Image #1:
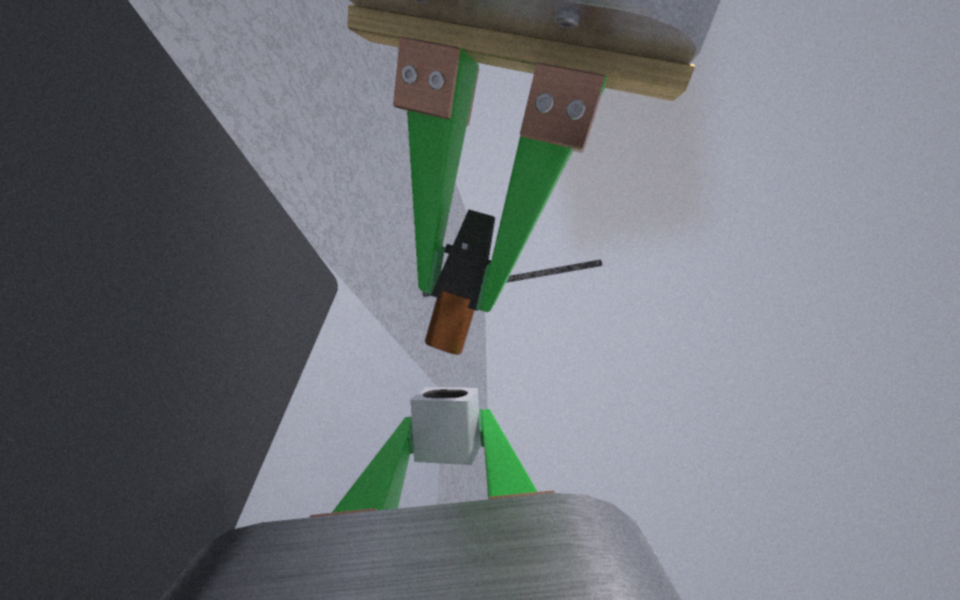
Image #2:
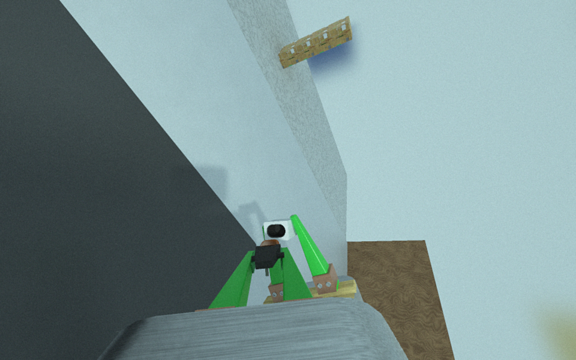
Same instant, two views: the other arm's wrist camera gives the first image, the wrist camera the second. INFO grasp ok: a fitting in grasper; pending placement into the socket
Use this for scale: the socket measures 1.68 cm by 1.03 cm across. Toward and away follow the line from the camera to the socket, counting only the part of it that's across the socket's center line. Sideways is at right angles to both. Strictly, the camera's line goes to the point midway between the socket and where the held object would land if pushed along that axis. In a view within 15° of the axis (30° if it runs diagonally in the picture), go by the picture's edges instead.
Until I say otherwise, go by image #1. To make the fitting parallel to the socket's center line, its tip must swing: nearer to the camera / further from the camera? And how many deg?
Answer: Nearer, 8°

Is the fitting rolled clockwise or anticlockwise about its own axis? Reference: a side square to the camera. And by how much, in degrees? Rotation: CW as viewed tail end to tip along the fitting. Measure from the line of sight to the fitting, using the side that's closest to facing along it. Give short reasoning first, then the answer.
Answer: Across its tip, its midline runs from (425, 341) to (460, 354)
Square to the camera, that would run from (424, 342) to (461, 352)
So it's rolled about 14° clockwise
Answer: Clockwise, 14°

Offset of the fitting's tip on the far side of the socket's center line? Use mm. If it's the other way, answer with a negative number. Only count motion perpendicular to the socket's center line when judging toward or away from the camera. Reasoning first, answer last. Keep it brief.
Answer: Image #1: tip at (443, 347), socket at (445, 393)
Image #2: tip at (270, 244), socket at (275, 230)
Let g be the gap along the axis, d the offset away from image #1's camera, and s the offset to the right in image #1
s ≈ 0.1 mm
In image #1 it looks 16.5 mm out along the axis: 0.96 g + 0.28 d = 16.5
In image #2 it looks 8.4 mm across the axis (down is positive): -1.0 d - 0.03 s = 8.4
Solving: g = 19.6 mm, d = -8.4 mm
Answer: -8.4

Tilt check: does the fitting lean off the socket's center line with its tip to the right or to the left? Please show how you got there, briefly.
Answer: Tip at (443, 347)
50 mm back along its center line: (481, 215)
If it were straight, that would be at (435, 211)
The difference has a component of 44.5 px to the right
At about 2.78 px/mm, that's 44.5 / 2.78 = 16.0 mm
Its tail end leans asin(16.0 / 50) = 19° that way, so its tip points to the left
Answer: Left

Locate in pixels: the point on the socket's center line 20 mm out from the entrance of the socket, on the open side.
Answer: (442, 343)

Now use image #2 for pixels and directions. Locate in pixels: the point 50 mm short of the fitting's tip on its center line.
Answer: (263, 264)

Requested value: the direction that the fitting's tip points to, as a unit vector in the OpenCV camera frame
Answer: [-0.01, 0.09, 1.00]

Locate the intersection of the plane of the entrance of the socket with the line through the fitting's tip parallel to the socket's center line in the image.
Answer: (279, 240)

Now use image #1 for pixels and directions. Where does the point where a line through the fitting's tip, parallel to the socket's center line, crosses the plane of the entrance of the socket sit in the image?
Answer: (445, 400)
